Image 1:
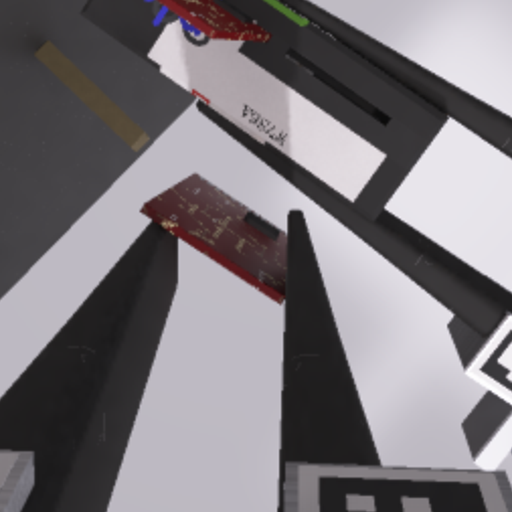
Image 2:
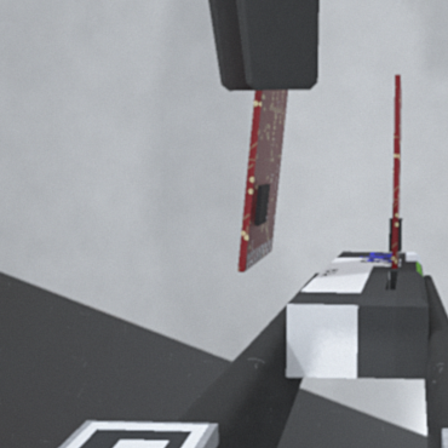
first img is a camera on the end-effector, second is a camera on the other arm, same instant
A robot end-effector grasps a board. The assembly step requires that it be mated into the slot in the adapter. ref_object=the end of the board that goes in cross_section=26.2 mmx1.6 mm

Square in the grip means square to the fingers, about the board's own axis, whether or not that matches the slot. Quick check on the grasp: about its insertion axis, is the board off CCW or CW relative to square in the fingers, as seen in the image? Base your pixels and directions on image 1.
CW

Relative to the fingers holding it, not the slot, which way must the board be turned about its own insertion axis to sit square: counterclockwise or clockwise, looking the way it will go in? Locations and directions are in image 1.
Counterclockwise

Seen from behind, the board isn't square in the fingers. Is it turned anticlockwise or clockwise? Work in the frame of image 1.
clockwise

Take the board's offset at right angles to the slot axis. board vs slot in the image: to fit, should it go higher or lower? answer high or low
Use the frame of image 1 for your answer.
high

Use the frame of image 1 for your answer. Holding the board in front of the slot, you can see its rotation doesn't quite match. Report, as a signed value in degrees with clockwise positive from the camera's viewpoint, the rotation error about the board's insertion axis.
-2 degrees

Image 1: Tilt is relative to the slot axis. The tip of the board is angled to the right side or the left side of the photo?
It is angled to the left side.

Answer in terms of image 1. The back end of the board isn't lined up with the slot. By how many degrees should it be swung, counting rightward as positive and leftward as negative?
-6°

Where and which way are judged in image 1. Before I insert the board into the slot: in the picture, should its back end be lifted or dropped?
Dropped

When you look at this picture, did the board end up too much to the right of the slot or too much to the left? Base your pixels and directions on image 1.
left

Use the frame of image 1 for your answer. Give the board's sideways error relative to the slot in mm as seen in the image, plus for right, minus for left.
-20.1 mm

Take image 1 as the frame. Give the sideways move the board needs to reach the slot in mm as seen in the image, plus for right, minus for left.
+20.1 mm
